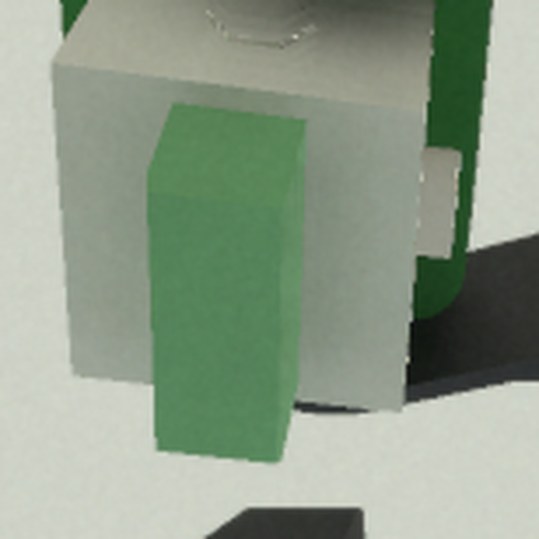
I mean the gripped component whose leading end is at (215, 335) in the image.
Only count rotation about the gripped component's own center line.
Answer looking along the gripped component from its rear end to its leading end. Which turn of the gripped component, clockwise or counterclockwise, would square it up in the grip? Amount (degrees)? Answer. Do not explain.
clockwise, 4°
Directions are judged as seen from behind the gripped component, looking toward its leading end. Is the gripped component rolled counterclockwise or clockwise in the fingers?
counterclockwise
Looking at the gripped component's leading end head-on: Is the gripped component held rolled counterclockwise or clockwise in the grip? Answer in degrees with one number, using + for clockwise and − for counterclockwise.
4
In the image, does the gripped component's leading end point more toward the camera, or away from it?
toward
